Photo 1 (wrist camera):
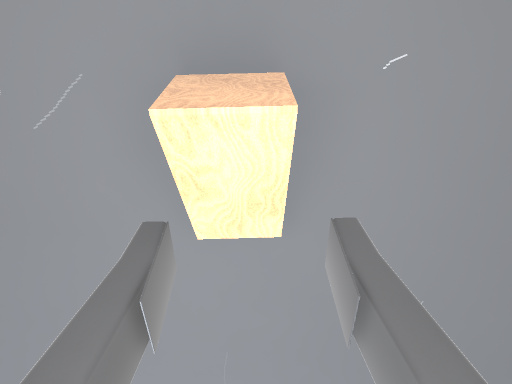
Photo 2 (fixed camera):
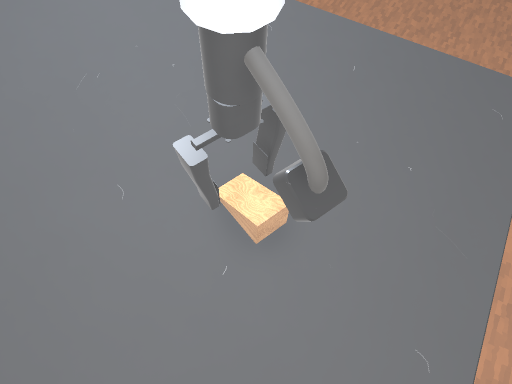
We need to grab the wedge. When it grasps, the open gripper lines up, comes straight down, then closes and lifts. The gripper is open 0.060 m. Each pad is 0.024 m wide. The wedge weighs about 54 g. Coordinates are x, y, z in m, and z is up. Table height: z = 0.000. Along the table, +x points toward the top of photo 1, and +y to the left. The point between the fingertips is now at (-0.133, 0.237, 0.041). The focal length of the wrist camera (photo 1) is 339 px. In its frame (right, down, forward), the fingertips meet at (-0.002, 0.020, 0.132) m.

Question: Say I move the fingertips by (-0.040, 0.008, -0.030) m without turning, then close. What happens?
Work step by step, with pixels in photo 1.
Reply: Open fingertips: (178, 268) and (292, 265)
Their height above the table: 0.011 m
Way in: clear.
Between the pads: nothing. They close 0.017 m to the side of it.
Answer: The fingers miss it, and close on air.
